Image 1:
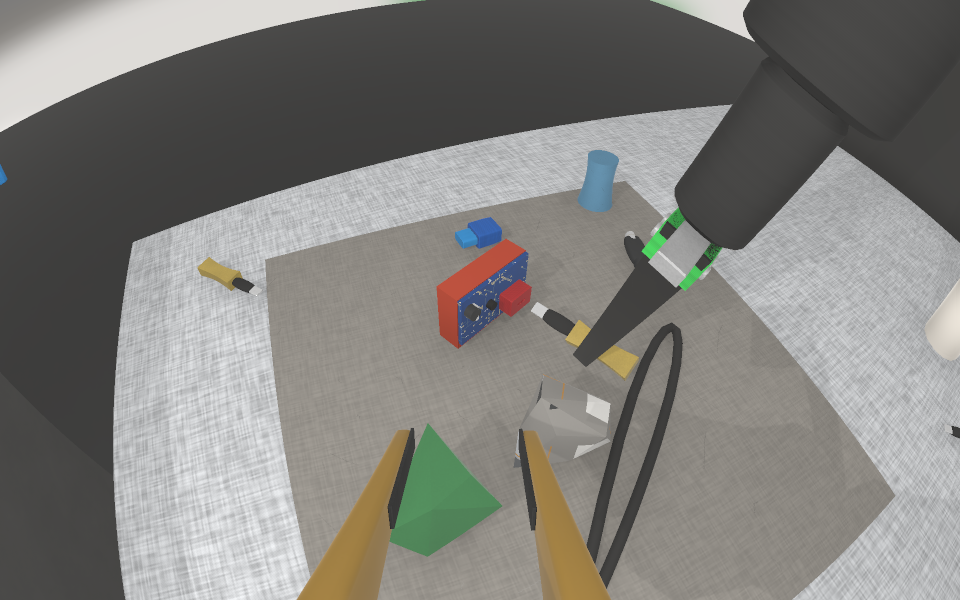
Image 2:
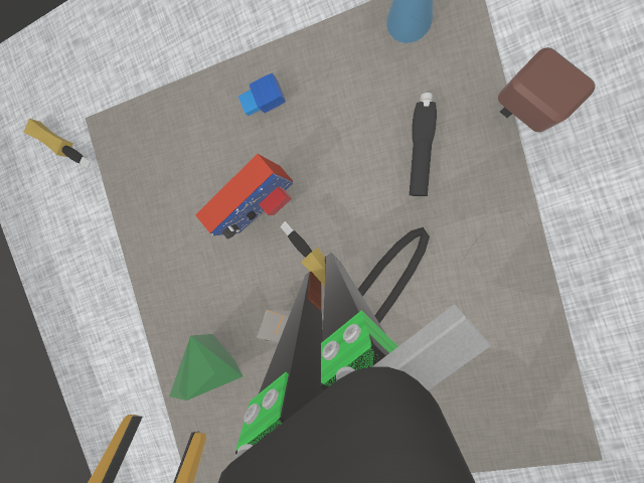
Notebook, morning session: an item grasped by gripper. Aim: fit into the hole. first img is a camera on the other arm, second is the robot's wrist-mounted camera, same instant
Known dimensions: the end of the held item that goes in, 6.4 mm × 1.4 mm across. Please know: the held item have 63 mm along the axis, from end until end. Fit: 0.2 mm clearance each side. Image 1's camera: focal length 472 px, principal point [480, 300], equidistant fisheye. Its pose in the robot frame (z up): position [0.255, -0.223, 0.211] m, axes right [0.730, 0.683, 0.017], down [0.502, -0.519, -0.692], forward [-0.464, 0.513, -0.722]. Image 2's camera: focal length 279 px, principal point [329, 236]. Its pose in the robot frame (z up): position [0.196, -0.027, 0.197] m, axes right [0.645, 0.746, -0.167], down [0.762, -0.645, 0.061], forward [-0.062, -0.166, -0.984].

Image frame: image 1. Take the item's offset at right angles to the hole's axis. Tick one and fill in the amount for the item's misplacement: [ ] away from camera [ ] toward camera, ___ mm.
Toward camera, 9 mm
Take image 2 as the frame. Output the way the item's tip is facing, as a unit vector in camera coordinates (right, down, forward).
[-0.66, -0.75, 0.06]
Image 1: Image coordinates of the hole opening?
[521, 301]
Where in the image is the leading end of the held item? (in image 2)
[282, 224]
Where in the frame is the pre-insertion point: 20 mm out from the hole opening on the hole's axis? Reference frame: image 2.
[299, 229]
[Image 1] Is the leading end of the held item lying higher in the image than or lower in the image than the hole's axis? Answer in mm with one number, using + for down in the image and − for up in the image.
-2
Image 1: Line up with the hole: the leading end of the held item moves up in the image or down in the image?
Down
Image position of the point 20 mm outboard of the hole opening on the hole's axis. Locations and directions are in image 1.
[548, 320]
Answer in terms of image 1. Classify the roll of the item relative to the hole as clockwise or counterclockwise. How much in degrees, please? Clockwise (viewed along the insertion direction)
Hard to tell from this view: somewhere between 23° counterclockwise and 53° counterclockwise. A closer look or another angle would help.
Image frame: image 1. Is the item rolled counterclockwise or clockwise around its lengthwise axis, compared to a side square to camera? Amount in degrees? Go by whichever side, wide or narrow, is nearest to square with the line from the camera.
Can't tell exactly from this view: probably between 21° clockwise and 18° counterclockwise. A closer look or another angle would help.
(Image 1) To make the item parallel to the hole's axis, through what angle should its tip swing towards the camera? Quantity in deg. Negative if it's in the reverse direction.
-1
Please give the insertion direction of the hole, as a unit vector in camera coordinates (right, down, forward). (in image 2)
[-0.65, -0.76, 0.06]
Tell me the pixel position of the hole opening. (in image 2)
[280, 206]
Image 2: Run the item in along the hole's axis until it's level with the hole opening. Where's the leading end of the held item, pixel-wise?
[271, 210]
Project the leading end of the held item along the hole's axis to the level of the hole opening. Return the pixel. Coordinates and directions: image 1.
[517, 295]
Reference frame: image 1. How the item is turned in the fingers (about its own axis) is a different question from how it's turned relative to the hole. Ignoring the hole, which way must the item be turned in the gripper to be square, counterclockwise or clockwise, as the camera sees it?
It must be turned clockwise in the gripper.
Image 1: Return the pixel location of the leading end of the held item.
[534, 306]
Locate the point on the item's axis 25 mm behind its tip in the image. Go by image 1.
[571, 330]
